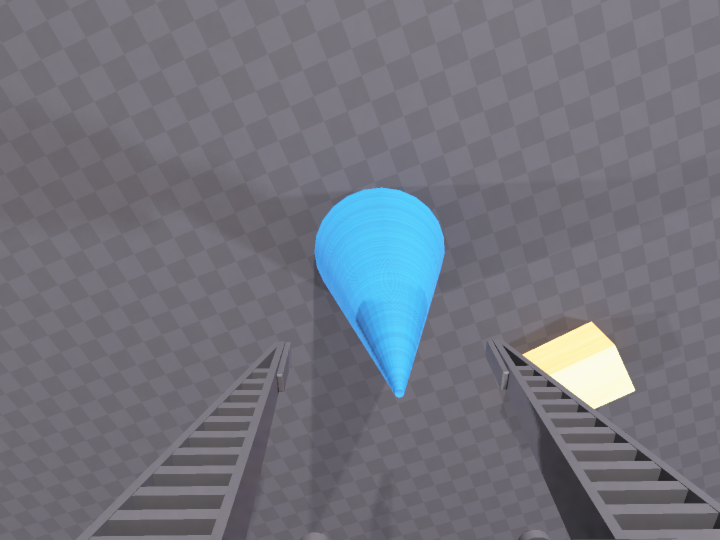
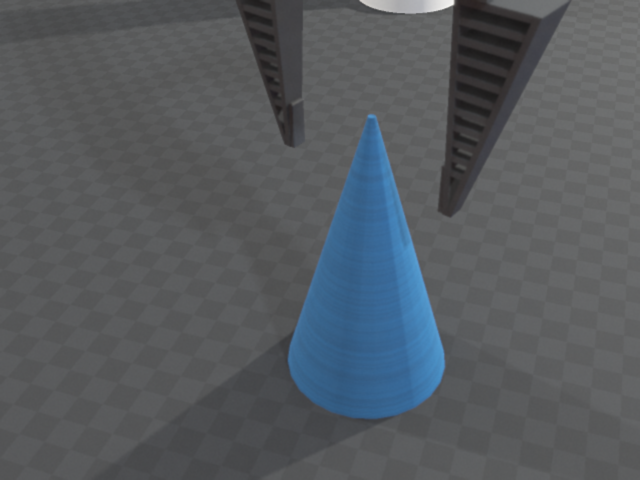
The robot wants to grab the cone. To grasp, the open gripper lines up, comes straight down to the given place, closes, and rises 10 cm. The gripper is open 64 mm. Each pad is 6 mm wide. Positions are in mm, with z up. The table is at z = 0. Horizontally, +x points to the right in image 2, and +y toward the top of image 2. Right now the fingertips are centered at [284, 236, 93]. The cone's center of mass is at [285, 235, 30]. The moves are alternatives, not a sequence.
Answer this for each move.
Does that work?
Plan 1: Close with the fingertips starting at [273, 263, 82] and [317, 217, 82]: No
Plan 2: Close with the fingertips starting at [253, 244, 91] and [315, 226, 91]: Yes
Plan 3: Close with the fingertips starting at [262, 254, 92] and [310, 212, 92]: Yes
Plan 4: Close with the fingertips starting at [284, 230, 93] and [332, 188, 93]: No
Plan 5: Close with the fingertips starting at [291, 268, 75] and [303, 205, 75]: No
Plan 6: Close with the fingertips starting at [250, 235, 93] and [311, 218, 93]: No
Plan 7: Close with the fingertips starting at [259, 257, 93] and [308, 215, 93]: Yes
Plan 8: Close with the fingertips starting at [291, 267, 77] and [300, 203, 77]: No
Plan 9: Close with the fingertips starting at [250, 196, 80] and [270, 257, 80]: No
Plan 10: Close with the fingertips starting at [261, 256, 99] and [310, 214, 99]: Yes
